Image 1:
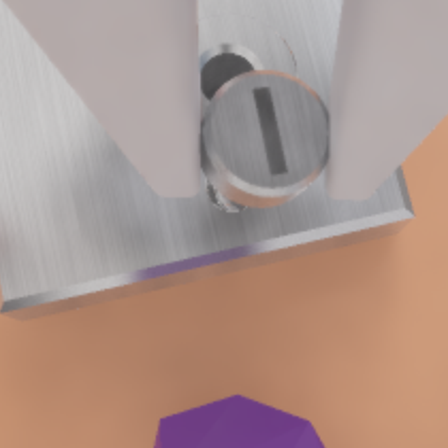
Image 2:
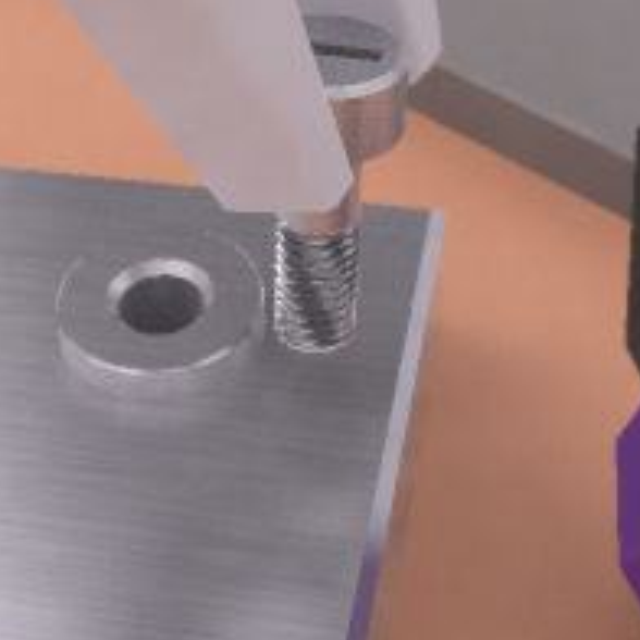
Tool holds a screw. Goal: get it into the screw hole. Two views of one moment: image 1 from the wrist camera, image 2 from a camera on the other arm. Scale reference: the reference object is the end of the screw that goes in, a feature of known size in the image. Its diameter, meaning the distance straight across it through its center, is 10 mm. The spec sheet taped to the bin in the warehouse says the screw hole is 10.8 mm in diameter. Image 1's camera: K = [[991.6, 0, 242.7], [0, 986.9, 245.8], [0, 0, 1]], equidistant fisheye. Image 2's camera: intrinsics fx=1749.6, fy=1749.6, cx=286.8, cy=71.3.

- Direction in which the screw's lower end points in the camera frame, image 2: [-0.02, 0.88, 0.48]
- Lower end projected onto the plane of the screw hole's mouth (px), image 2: [315, 337]

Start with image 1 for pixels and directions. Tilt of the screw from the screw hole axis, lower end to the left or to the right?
Left

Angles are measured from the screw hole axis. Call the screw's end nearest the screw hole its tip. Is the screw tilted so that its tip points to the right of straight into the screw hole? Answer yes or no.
no
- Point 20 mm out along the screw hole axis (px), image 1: [226, 40]
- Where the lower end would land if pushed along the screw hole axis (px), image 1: [231, 187]

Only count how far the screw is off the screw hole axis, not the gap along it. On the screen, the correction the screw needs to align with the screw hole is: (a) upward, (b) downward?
(a) upward
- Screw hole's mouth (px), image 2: [159, 296]
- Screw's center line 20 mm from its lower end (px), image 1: [249, 160]
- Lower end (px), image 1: [231, 185]

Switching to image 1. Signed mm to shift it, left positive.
1 mm

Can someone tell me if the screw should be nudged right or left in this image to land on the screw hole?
It should be nudged left.
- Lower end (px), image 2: [314, 330]
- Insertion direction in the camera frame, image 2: [0.04, 0.80, 0.59]

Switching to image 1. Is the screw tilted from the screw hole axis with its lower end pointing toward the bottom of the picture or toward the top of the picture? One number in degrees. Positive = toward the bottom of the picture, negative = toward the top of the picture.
0
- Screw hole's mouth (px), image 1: [228, 77]
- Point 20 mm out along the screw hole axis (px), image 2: [146, 173]

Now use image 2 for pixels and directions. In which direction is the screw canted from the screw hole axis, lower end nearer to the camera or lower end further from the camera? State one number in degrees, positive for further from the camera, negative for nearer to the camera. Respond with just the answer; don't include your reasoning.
-8

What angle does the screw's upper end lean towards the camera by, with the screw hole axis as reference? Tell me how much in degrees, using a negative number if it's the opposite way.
-8
